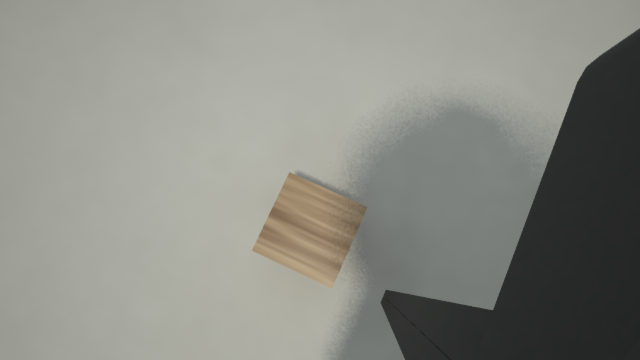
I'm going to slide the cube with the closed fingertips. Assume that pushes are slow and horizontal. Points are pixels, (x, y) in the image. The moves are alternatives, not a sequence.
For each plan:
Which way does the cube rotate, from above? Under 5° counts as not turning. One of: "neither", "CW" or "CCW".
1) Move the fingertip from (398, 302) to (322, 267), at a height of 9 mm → CW
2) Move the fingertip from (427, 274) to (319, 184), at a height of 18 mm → CCW
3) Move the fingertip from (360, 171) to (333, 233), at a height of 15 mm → CW
